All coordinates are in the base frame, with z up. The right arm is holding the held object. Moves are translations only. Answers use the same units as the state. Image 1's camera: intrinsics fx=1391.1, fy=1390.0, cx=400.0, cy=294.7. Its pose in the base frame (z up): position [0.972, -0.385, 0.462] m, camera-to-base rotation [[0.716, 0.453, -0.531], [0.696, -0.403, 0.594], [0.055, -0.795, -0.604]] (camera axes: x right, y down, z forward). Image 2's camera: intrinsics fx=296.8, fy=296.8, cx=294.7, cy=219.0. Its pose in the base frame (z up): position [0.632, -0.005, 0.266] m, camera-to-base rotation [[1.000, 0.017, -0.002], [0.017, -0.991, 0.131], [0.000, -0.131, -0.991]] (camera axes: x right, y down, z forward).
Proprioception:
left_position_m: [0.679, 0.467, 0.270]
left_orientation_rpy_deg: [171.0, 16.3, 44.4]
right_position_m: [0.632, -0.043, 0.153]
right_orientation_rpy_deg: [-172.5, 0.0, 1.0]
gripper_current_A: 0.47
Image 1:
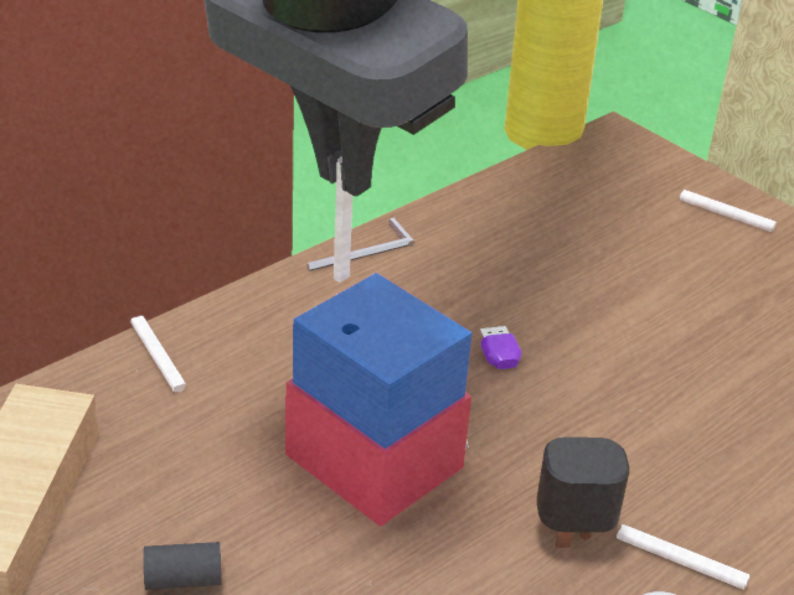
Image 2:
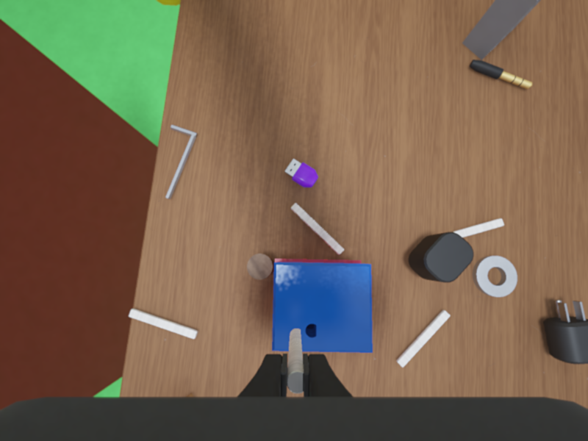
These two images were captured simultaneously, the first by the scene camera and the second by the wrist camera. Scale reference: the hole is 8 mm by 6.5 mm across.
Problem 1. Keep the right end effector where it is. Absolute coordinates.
[0.632, -0.043, 0.153]

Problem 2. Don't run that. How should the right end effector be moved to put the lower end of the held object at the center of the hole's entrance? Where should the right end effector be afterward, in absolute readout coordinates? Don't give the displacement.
[0.641, -0.046, 0.131]
